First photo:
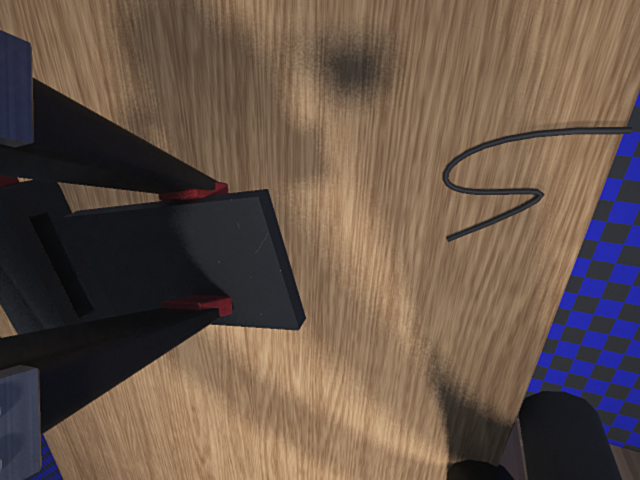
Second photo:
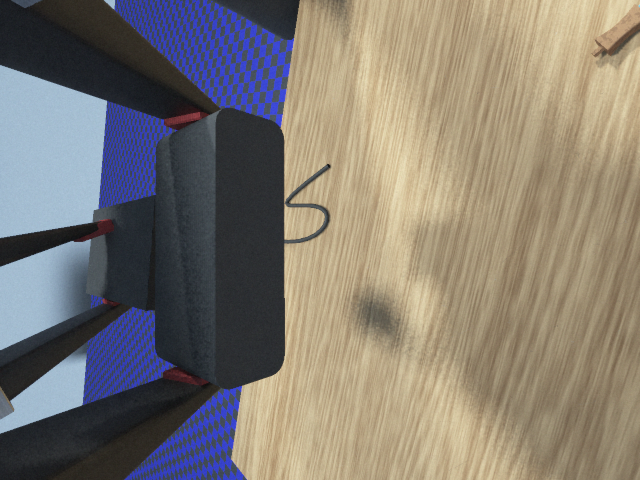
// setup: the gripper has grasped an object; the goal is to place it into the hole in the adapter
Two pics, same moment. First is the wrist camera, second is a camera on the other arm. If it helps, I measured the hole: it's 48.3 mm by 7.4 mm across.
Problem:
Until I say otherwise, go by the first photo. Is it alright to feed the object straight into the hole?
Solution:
No. Roll the object 4° clockwise, as seen from its rear end. Then slide it straight in.

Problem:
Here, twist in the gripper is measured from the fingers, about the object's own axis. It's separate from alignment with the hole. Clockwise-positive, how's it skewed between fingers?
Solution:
-27°

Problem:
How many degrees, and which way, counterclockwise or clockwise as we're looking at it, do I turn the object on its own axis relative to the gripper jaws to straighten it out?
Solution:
27 degrees clockwise
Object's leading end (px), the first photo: (98, 266)
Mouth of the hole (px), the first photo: (64, 267)
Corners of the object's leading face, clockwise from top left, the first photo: (62, 217), (77, 210), (129, 309), (118, 318)
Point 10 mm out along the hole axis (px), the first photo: (79, 266)
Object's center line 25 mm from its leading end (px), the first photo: (142, 266)
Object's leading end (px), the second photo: (158, 252)
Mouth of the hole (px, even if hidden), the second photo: (184, 253)
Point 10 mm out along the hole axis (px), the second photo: (172, 252)
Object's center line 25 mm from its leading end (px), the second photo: (136, 252)
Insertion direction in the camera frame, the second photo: [0.72, -0.02, -0.69]
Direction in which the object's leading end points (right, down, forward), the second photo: [0.72, -0.02, -0.69]
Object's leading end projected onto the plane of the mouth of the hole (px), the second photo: (184, 253)
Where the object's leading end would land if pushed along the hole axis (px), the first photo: (64, 267)
